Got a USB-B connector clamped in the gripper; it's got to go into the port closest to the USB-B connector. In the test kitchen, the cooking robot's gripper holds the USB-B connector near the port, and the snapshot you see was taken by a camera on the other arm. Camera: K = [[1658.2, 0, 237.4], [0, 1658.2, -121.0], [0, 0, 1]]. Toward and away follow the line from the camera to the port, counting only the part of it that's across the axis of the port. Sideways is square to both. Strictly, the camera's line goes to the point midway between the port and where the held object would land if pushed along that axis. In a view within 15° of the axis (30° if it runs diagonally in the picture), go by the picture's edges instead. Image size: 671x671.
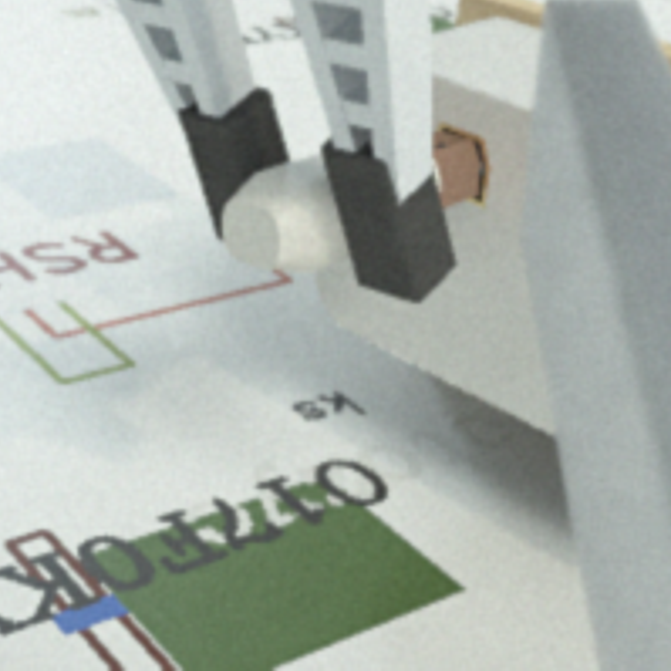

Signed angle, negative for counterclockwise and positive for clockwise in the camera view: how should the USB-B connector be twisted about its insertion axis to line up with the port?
8°

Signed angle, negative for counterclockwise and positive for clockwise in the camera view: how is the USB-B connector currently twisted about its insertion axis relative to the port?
-8°

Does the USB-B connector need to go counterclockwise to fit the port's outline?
No
